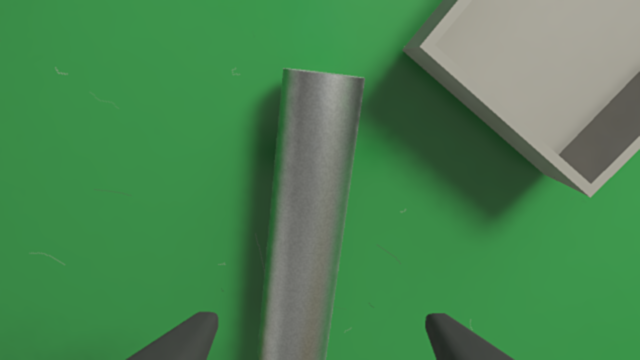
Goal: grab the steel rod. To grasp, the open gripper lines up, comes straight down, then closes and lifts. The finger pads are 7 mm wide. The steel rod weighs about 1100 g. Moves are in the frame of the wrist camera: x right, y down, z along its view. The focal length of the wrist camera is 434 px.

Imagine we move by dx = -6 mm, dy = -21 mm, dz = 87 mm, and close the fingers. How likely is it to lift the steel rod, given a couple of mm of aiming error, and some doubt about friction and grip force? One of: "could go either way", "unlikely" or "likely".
likely

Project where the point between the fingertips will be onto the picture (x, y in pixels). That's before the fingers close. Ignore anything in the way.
[308, 220]

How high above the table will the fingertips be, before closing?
11 mm
